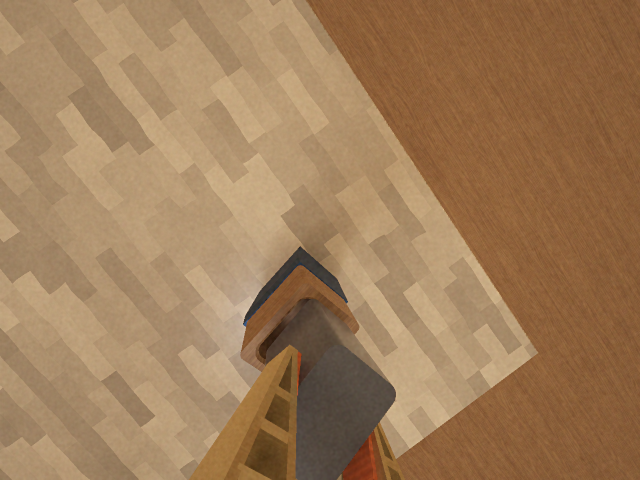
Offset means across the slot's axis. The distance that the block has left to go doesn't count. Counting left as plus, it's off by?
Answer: -4.2 mm
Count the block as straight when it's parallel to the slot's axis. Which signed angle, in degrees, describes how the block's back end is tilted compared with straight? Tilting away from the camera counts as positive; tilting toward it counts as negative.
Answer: -10°
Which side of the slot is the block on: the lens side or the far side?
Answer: the lens side
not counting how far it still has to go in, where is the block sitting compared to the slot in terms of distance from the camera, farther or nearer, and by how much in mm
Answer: nearer, 2.8 mm
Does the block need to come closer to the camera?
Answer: No.
